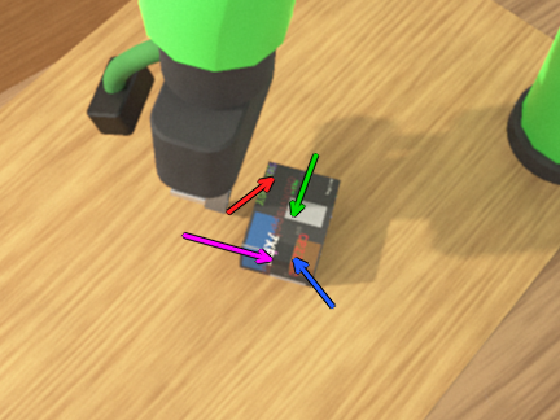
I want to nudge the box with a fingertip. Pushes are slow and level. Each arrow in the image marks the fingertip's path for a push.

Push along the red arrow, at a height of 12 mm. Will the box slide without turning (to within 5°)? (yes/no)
no
